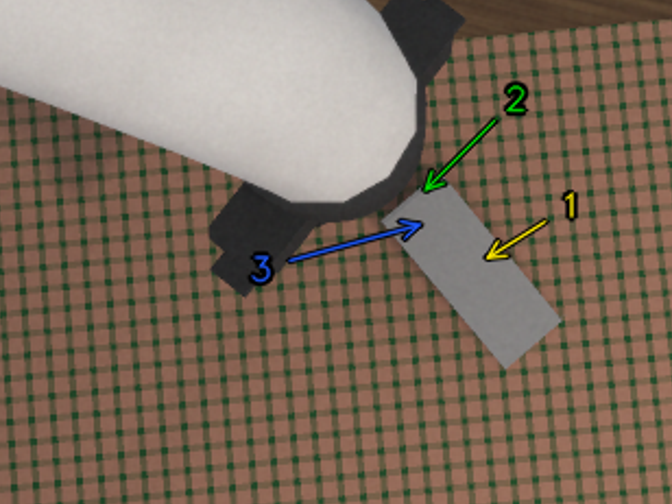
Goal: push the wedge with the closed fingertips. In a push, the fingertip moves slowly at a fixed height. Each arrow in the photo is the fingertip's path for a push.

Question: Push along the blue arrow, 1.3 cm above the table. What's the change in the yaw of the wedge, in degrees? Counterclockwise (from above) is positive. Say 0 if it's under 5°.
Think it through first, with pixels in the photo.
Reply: The push goes from (289, 260) to (419, 225).
In the photo, it goes mostly right.
The center of mass is at (456, 252).
The push's line passes above the center of mass.
Pushing right, above the center of mass, turns it clockwise.
Answer: -23
